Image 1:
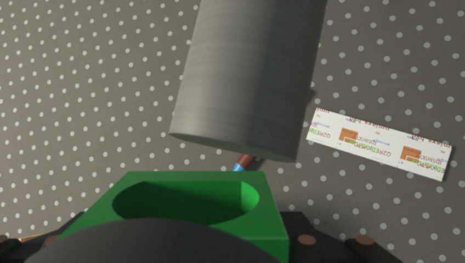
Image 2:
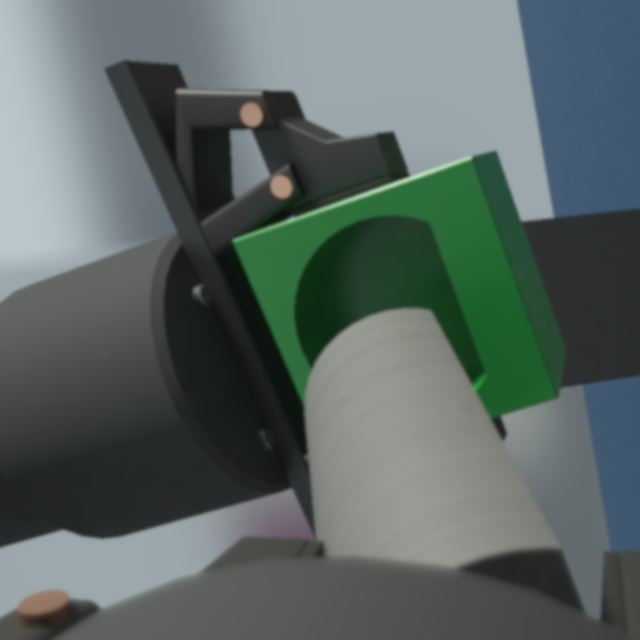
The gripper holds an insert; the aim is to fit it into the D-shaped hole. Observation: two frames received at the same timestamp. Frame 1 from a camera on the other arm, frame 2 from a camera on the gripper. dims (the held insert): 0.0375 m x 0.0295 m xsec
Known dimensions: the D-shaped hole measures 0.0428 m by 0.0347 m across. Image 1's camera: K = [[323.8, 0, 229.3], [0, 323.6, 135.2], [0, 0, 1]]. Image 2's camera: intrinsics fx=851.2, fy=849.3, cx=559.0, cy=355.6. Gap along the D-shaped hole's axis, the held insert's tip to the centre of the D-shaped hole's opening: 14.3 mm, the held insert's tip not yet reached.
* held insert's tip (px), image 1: x=231, y=148
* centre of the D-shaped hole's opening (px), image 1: x=187, y=195
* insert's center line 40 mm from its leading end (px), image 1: x=259, y=22
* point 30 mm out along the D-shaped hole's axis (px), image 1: x=184, y=94
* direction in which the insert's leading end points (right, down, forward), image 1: [-0.22, 0.97, -0.12]
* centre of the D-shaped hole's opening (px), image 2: x=397, y=320
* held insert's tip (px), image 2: x=406, y=401
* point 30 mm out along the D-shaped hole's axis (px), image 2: x=356, y=360
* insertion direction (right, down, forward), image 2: [0.05, -0.26, 0.96]
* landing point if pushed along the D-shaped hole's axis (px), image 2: x=422, y=380
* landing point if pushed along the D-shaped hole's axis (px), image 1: x=231, y=195
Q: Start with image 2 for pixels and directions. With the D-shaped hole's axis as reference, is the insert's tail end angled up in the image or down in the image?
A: down
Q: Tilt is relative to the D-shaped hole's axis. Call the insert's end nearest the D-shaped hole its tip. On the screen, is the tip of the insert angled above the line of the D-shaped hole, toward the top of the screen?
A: Yes
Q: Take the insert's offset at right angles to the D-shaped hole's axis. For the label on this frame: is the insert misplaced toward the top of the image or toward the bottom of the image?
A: Bottom
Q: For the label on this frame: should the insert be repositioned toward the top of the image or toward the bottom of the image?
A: Top
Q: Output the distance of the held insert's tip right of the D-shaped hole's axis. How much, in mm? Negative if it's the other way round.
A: 4.5
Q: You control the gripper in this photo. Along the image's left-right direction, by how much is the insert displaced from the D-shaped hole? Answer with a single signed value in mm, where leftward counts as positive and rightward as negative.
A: -4.5 mm
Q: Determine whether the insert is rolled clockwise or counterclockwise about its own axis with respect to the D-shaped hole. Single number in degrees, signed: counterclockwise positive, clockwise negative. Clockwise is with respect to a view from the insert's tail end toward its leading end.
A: 0
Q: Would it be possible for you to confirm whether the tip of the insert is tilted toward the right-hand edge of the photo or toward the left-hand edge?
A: It is tilted toward the left-hand edge.
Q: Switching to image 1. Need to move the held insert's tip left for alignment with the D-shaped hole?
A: yes
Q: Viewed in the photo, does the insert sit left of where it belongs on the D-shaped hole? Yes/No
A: No
